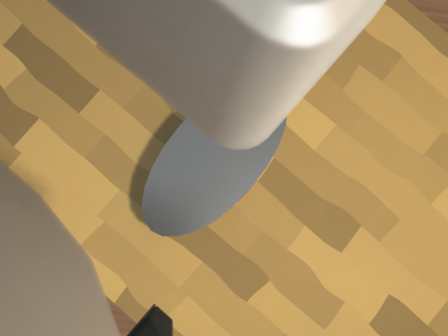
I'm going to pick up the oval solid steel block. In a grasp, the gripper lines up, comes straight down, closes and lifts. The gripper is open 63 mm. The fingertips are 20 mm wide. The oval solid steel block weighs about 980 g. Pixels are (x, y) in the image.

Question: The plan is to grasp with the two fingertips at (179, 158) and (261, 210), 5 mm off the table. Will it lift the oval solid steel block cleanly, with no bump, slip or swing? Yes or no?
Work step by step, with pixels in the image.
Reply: Way in: a finger hits the oval solid steel block at (185, 140).
Answer: No
